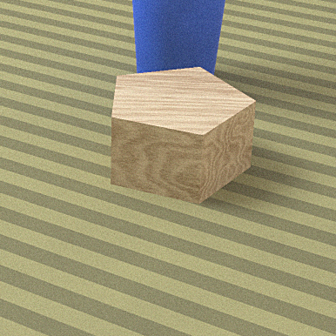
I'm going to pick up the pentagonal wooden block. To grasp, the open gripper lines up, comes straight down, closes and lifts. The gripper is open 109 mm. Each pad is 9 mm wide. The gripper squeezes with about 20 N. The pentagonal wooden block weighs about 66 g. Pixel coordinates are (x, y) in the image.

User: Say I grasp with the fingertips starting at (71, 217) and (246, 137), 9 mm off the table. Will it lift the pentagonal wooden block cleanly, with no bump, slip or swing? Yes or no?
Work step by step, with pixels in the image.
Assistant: Way in: clear.
The fingers overlap it by 27 mm from their tips.
Width at the pads: 52 mm
Once gripped, the pads press on it about 20° from head-on.
Weight: about 66 g
Center of mass: (175, 131), 15 mm horizontally from the middle of where it's gripped
The pads can hold that.
Answer: Yes
